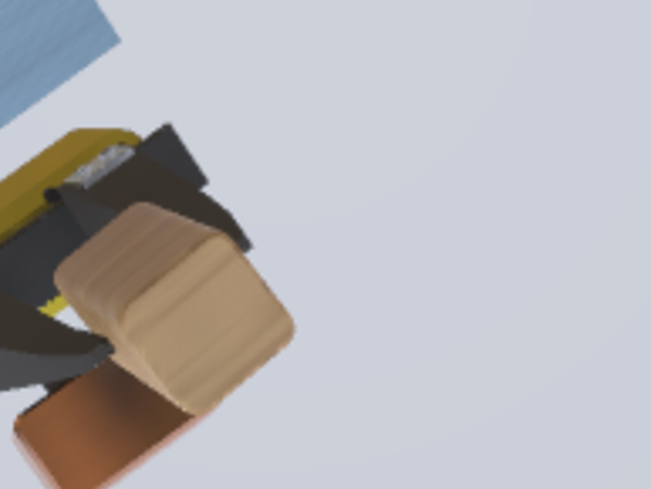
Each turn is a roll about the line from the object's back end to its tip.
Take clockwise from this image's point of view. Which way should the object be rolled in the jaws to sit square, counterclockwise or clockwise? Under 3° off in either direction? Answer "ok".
clockwise
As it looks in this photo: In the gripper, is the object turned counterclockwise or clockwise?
counterclockwise
